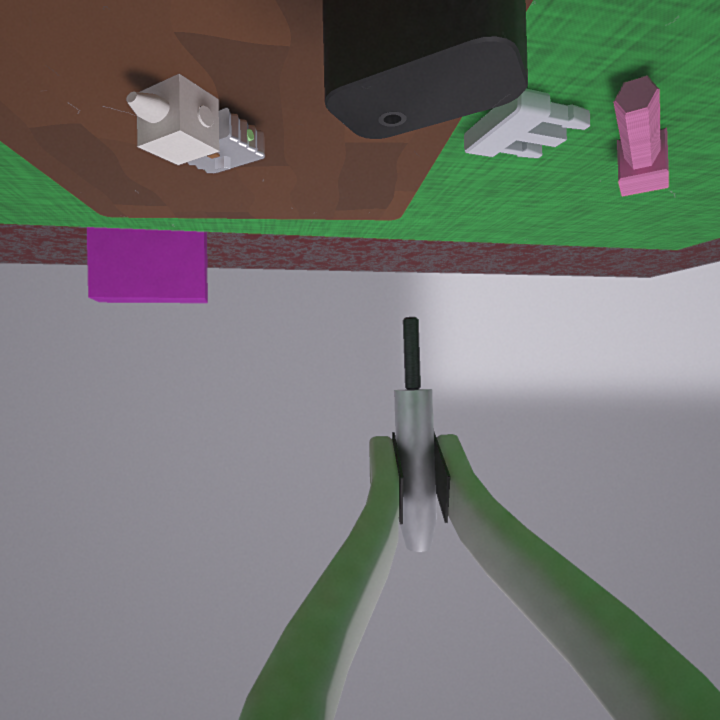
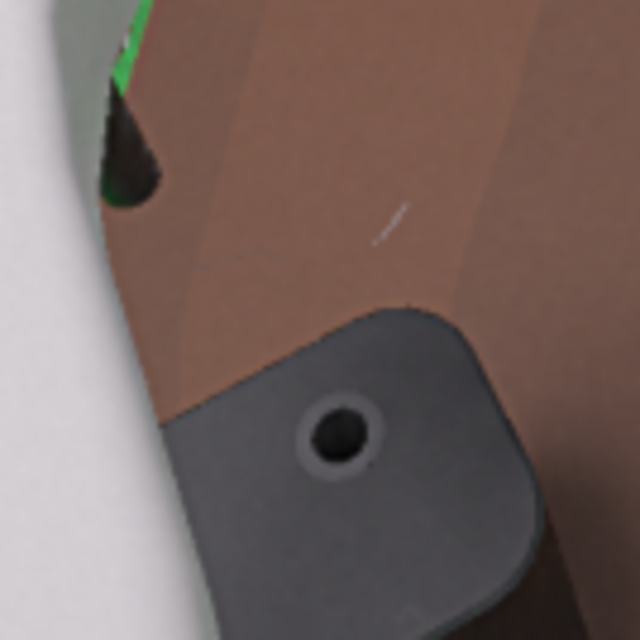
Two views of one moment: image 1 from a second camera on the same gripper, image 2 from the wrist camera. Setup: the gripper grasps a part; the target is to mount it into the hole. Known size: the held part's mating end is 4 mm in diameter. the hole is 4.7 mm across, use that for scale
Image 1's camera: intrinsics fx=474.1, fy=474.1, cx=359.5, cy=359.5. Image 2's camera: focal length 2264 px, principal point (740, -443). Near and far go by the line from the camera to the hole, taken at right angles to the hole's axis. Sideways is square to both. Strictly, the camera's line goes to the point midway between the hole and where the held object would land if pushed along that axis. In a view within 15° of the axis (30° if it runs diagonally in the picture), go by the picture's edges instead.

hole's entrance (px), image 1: (392, 119)
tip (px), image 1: (410, 317)
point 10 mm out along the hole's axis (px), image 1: (393, 157)
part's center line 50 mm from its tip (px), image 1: (417, 519)
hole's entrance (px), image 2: (340, 436)
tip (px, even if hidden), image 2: (132, 185)
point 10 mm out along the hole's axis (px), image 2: (316, 385)
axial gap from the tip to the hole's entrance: 52.3 mm
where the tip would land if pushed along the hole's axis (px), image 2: (298, 497)
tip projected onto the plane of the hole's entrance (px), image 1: (405, 108)
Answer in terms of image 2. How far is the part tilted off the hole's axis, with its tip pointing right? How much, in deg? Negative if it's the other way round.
0
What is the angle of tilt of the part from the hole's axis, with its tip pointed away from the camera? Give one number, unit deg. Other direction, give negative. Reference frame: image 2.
0
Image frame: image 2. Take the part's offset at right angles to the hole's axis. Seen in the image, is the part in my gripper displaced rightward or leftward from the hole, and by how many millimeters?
Leftward, 5.0 mm
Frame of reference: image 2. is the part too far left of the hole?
yes
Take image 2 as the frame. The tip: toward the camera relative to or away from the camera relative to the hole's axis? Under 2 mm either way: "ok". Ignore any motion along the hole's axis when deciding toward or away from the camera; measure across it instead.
toward
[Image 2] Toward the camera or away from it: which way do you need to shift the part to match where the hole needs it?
Away
